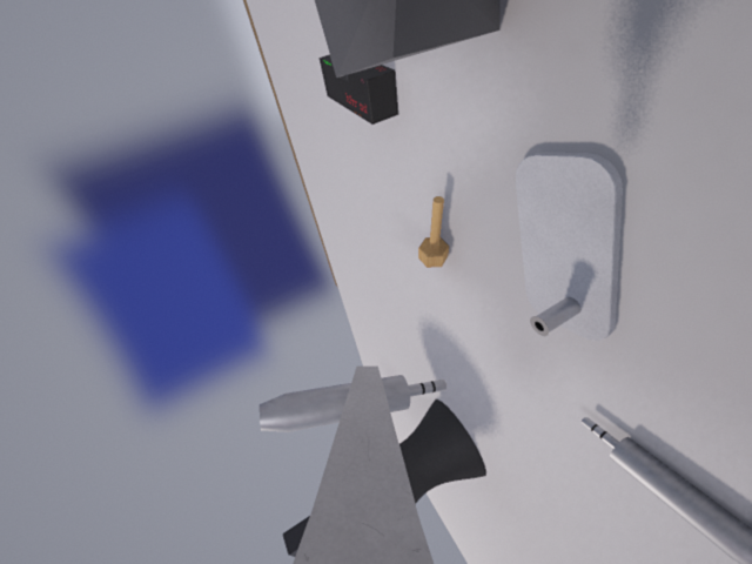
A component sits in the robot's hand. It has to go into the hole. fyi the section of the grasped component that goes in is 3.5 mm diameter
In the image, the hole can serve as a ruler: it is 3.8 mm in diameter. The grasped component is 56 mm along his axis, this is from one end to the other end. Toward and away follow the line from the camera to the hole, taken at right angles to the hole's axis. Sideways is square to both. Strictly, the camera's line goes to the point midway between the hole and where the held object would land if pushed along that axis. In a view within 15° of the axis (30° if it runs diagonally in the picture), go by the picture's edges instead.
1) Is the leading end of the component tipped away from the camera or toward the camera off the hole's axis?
away

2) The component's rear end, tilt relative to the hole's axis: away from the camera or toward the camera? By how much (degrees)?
toward, 11.3 deg

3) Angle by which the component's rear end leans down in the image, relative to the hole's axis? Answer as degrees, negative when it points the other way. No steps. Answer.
-18.7

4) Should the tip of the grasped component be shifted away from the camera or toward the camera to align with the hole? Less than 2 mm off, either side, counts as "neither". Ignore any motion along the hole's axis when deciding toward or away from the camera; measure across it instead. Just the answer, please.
toward

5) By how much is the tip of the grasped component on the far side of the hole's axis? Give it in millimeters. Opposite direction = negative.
4.4
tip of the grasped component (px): [445, 384]
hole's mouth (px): [539, 326]
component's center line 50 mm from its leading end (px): [281, 413]
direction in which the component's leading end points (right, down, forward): [0.96, -0.07, 0.28]
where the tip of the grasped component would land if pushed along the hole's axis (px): [532, 329]
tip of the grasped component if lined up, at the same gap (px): [449, 382]
